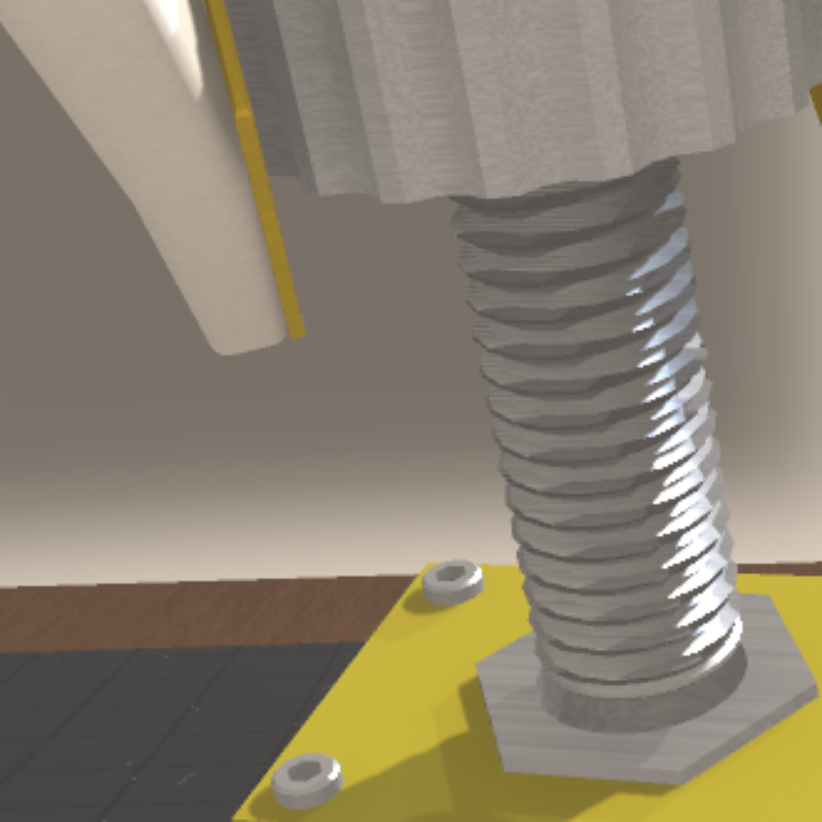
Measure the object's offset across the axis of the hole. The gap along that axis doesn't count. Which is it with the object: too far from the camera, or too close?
Too close to the camera, 3.8 mm.

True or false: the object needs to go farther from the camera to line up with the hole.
True

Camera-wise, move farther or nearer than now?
Farther
